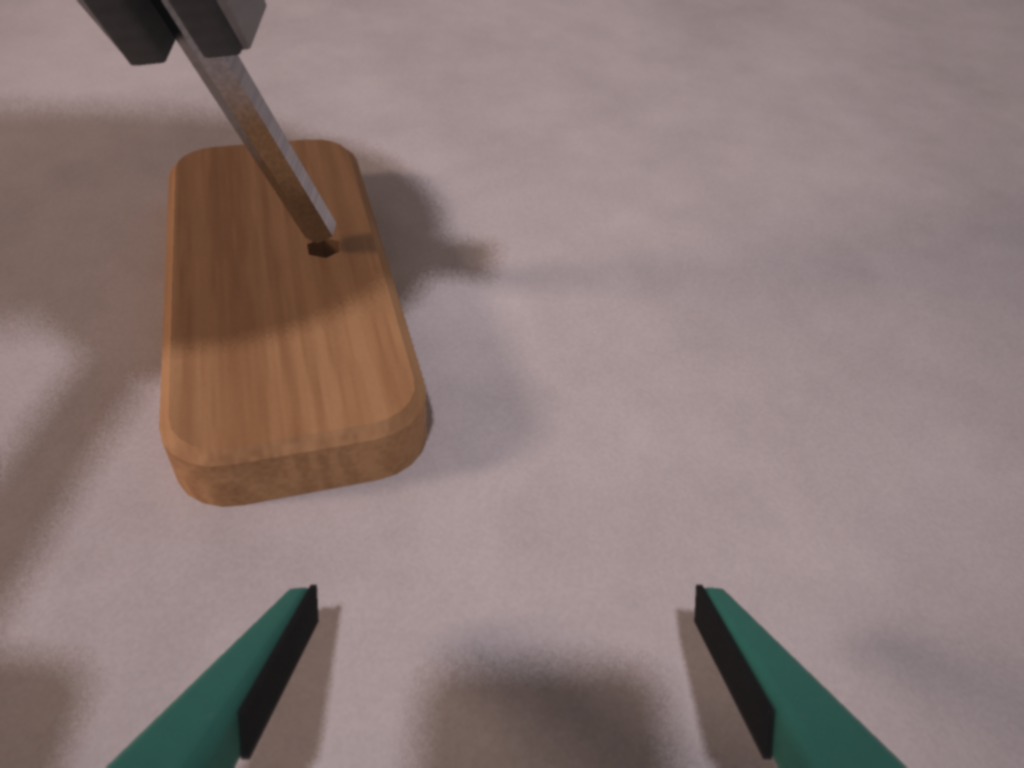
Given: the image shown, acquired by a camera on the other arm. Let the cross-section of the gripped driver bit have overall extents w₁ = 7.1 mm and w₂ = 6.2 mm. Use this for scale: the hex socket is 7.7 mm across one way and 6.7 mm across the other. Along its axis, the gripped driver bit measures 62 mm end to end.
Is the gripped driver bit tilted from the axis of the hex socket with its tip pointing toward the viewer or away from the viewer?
Away
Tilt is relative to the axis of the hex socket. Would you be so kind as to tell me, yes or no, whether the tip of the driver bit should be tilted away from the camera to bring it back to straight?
No
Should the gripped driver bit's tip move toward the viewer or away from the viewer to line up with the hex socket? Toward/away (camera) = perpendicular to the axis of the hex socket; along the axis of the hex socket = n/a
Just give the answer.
Toward
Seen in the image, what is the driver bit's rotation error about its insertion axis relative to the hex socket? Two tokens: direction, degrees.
clockwise 23.5
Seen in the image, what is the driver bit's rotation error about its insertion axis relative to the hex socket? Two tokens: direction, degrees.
clockwise 23.5
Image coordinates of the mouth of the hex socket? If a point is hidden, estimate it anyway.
[323, 247]
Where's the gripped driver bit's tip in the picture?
[321, 231]
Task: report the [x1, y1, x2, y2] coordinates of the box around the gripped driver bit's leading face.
[308, 220, 334, 242]
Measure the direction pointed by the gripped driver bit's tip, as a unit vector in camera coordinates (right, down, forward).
[0.19, 0.47, 0.86]
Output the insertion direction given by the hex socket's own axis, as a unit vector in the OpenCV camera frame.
[-0.06, 0.71, 0.70]
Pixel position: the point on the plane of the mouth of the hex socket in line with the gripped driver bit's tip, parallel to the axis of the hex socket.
[323, 245]
